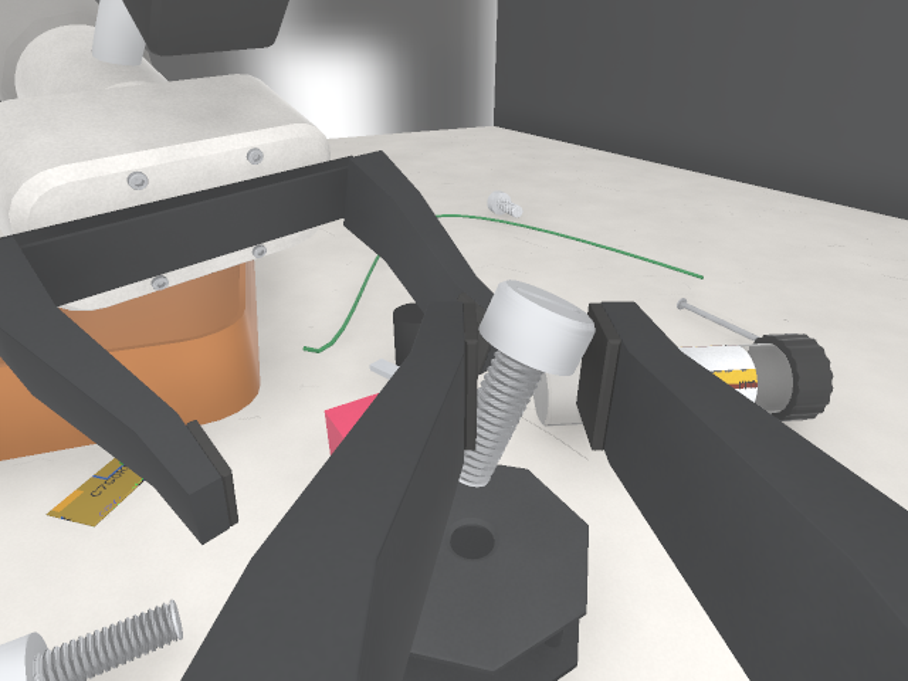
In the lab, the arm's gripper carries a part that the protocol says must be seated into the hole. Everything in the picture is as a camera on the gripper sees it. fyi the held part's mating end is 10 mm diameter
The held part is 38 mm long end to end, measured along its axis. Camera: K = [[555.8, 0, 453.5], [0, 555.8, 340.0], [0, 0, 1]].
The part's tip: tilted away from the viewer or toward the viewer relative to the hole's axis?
Toward

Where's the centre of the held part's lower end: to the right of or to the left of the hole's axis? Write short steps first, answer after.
Tip at (465, 471), hole at (472, 538)
Gap along the axis ≈ 37.4 mm
Pushed straight in, it lands at (464, 596)
Its miss has a component of 6.9 px to the left
Scale that way ≈ 4.12 px/mm
Offset = 6.9 / 4.12 = 1.7 mm
=> Left

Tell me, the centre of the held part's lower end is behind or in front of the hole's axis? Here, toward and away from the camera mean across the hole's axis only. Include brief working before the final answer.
Tip at (465, 471), hole at (472, 538)
Gap along the axis ≈ 37.4 mm
Pushed straight in, it lands at (464, 596)
Its miss has a component of 58.1 px toward the viewer
Scale that way ≈ 3.43 px/mm
Offset = 58.1 / 3.43 = 16.9 mm
=> In front

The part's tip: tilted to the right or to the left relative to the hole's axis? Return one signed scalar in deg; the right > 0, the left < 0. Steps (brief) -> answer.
Tip at (465, 471)
30 mm back along its center line: (531, 339)
If it were straight, that would be at (467, 338)
The difference has a component of 64.9 px to the right
At about 5.68 px/mm, that's 64.9 / 5.68 = 11.4 mm
Its rear end leans asin(11.4 / 30) = 22° that way, so its tip points to the left
=> -22

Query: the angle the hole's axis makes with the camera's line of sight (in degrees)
42°

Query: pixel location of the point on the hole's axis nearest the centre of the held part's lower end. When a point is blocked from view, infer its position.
(474, 420)
